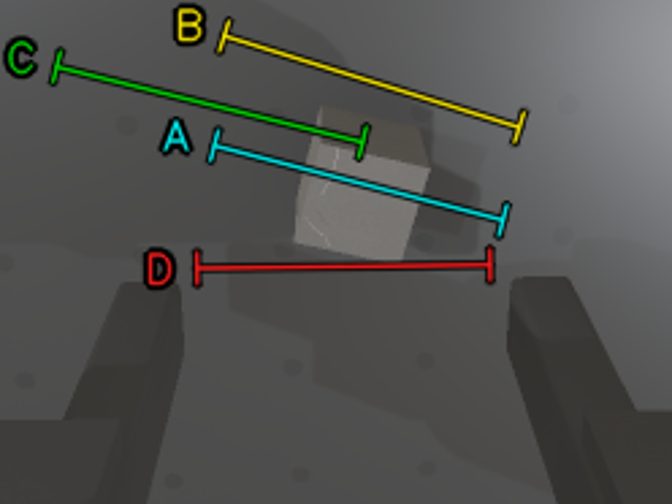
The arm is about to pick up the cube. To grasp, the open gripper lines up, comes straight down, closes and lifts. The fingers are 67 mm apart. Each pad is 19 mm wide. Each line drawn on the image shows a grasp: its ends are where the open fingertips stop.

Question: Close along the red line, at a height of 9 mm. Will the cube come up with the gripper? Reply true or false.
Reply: false
